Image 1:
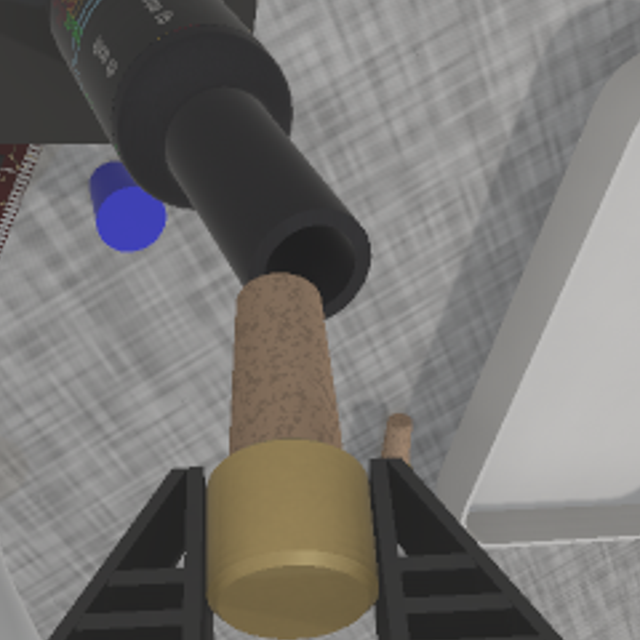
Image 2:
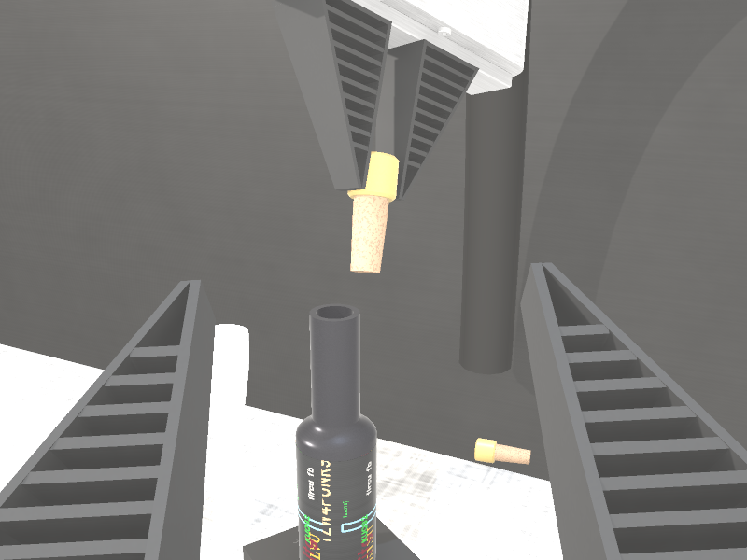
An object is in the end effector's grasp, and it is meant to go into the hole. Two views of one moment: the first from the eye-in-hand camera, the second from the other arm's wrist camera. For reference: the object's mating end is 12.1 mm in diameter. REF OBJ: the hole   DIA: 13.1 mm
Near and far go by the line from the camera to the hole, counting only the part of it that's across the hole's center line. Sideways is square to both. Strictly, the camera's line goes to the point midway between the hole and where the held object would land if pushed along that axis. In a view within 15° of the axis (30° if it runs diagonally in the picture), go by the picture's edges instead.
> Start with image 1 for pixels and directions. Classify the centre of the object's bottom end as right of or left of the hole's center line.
left

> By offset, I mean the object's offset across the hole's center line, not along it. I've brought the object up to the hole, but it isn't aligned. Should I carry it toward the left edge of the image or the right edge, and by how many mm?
The right edge, 5.7 mm
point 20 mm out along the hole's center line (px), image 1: (369, 352)
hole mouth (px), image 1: (310, 269)

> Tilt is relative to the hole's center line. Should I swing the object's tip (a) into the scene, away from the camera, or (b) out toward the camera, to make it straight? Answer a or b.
a

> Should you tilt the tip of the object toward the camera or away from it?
away
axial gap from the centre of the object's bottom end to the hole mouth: 14.1 mm
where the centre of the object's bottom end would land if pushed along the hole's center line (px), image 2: (365, 310)
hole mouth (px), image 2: (334, 312)
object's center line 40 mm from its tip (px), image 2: (374, 158)
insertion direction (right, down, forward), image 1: [-0.35, -0.63, 0.69]
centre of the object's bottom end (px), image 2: (365, 272)

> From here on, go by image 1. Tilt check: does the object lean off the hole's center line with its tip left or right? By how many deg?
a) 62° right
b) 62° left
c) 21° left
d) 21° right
d

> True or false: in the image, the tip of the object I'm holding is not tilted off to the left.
True
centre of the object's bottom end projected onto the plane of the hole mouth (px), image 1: (241, 247)
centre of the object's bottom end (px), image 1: (278, 304)
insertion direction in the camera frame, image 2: [0.00, 0.95, 0.31]
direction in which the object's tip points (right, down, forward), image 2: [-0.08, 0.99, -0.05]

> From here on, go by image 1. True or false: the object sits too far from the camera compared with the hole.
False

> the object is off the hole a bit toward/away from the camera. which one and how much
toward, 9.3 mm
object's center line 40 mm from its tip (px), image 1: (293, 598)
